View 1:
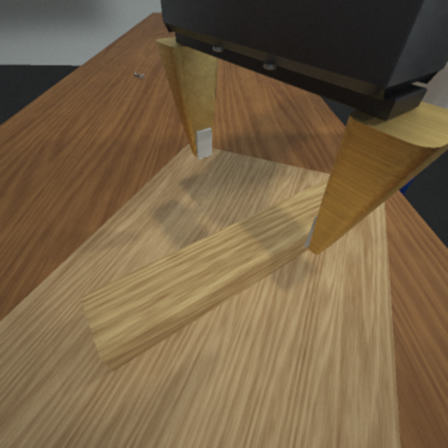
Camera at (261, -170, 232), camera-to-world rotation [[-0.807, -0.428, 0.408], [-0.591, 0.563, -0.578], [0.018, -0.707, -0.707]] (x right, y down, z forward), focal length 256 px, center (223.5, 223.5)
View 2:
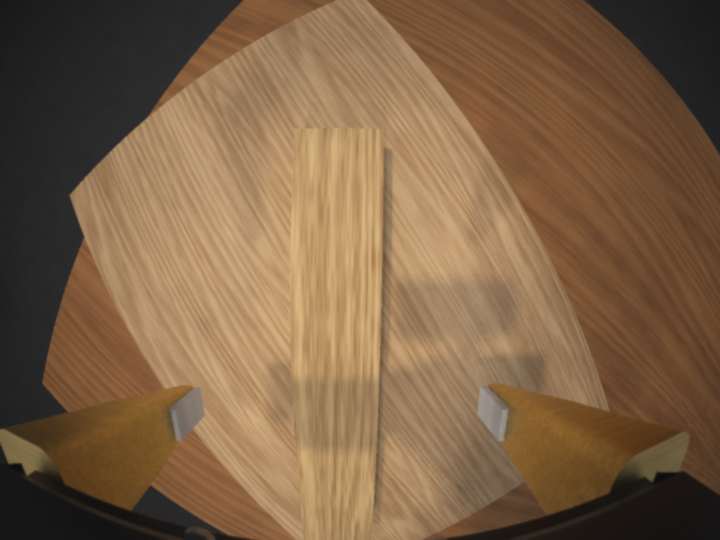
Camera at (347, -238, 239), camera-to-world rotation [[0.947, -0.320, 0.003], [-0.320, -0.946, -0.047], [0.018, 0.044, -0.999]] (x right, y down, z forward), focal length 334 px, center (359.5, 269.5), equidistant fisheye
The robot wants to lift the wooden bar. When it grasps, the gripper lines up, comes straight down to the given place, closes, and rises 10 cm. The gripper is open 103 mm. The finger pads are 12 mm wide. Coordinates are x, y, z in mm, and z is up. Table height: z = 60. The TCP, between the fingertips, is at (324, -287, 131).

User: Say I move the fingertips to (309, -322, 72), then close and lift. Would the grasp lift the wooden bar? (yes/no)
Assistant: yes

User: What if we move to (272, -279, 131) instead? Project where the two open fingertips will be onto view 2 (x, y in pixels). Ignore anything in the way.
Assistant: (106, 403) and (335, 429)

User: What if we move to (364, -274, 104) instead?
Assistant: (296, 327) and (527, 318)

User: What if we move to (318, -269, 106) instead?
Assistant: (198, 345) and (434, 345)

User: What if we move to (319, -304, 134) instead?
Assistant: (206, 445) and (476, 445)

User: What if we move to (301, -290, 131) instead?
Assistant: (162, 417) and (422, 428)

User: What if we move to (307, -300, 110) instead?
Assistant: (202, 414) and (431, 419)
